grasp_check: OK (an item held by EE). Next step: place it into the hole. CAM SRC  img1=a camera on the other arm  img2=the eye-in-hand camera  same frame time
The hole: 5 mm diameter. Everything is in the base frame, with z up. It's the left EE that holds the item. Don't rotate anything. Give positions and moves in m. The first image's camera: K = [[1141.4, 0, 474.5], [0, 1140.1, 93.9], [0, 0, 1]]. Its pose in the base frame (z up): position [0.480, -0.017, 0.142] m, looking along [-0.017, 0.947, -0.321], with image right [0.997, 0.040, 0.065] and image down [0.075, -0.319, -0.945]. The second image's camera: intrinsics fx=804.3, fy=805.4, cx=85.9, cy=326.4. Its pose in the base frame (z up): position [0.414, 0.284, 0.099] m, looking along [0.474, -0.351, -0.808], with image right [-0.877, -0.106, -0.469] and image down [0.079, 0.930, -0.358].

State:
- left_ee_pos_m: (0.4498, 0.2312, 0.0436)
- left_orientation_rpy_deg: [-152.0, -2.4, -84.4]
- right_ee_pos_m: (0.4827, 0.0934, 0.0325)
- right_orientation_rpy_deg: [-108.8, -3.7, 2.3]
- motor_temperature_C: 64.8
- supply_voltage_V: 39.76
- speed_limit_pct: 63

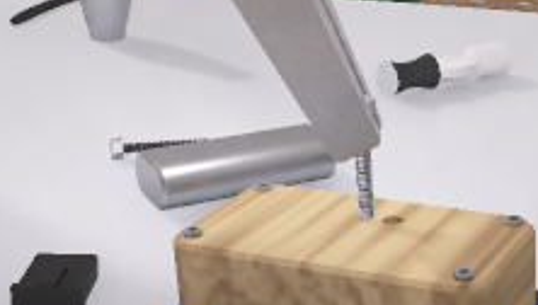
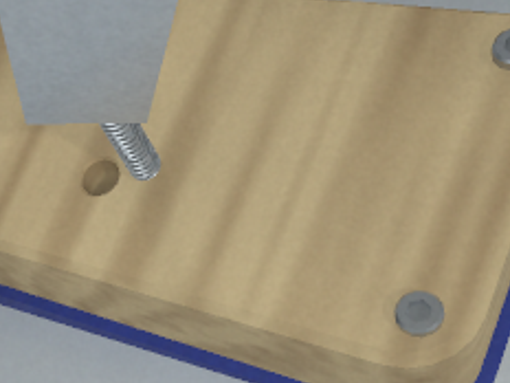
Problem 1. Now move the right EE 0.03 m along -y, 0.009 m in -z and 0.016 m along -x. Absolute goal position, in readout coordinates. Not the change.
(0.4667, 0.0634, 0.0235)
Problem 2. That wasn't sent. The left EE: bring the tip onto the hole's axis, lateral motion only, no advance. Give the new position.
(0.4562, 0.2310, 0.0442)
